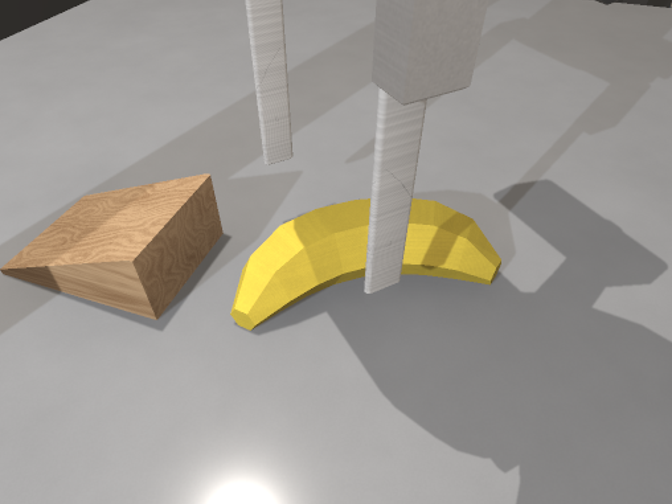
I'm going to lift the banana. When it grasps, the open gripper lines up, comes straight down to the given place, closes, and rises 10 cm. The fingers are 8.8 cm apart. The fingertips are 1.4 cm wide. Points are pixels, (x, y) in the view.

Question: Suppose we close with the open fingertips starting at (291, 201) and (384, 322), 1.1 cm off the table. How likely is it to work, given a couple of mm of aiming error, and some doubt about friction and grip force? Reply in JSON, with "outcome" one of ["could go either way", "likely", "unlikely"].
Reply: {"outcome": "likely"}
